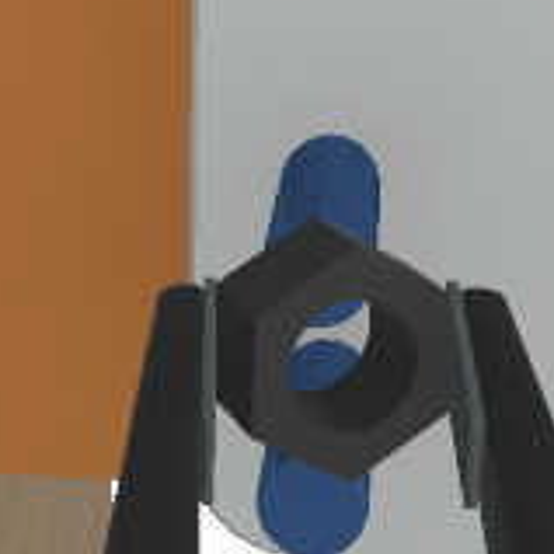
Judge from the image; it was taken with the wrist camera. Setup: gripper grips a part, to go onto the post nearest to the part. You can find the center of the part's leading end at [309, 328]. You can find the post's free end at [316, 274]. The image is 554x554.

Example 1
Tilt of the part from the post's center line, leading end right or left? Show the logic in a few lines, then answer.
Leading end at [309, 328]
10 mm back along its center line: [363, 373]
If it were straight, that would be at [302, 374]
The difference has a component of 60.2 px right
At about 13.77 px/mm, that's 60.2 / 13.77 = 4.4 mm
Its rear end leans asin(4.4 / 10) = 26° that way, so its leading end points left
Answer: Left
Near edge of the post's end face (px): [325, 220]
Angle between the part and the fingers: 25°
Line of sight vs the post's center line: 18°

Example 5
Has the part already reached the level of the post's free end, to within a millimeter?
No
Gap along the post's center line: 13.9 mm
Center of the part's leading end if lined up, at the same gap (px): [308, 329]
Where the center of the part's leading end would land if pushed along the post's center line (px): [317, 274]
